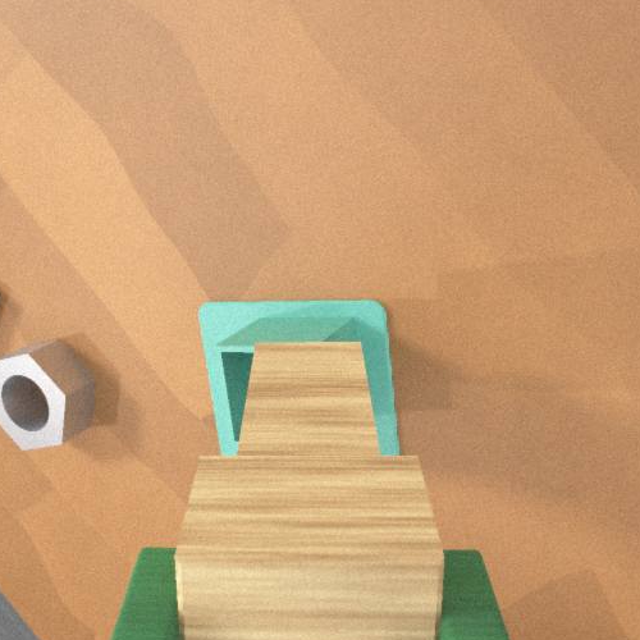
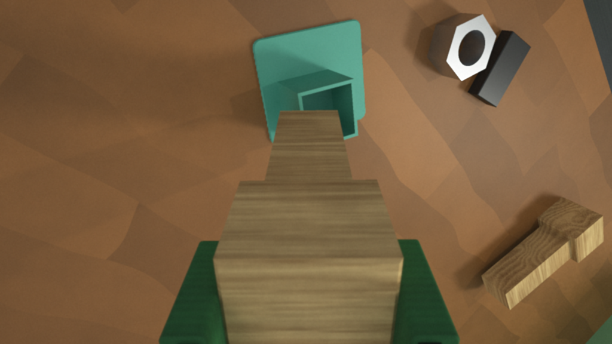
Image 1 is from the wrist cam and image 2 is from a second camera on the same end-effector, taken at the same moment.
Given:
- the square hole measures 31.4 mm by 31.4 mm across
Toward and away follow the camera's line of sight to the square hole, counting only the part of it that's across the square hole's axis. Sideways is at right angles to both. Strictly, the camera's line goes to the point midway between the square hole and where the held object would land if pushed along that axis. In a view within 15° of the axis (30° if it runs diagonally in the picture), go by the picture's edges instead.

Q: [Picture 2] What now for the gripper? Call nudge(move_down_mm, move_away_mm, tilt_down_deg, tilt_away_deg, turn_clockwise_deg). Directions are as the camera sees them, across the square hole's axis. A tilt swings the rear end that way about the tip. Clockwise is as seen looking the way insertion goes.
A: nudge(-16.5, 7.8, -16, 19, -7)
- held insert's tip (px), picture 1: x=308, y=390
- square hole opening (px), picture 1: x=270, y=399
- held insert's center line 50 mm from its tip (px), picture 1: x=308, y=462
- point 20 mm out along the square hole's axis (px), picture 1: x=240, y=422
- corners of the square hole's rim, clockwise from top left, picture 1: x=220, y=351, x=308, y=353, x=320, y=447, x=234, y=441
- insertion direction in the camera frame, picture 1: [0.46, -0.34, 0.82]
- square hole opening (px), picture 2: x=329, y=115
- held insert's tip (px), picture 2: x=309, y=137
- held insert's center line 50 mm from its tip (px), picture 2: x=309, y=179
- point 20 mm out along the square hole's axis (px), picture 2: x=346, y=125
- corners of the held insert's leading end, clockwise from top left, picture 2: x=280, y=110, x=337, y=110, x=336, y=162, x=282, y=162
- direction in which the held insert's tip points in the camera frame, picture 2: [0.01, -0.45, 0.89]
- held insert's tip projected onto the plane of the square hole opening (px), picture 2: x=304, y=133
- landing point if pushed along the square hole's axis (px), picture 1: x=317, y=383
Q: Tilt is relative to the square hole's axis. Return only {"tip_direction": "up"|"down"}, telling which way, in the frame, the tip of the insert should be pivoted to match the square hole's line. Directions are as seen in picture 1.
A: {"tip_direction": "down"}
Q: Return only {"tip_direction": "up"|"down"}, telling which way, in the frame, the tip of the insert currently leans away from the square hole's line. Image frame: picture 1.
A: {"tip_direction": "up"}
